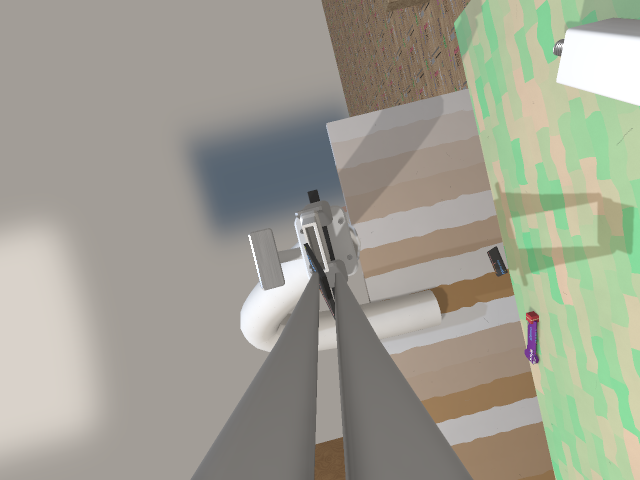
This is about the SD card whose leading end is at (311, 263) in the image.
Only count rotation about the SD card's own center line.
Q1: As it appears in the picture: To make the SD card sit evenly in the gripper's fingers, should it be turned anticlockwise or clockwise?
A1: clockwise
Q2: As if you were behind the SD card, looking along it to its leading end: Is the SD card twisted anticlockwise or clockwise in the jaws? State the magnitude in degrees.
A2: 15° anticlockwise
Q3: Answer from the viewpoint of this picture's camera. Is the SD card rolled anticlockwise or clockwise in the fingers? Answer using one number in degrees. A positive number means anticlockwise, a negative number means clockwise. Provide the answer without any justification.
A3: 15
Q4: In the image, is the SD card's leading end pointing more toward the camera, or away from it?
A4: away
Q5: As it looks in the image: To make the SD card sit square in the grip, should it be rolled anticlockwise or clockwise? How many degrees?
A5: 15° clockwise
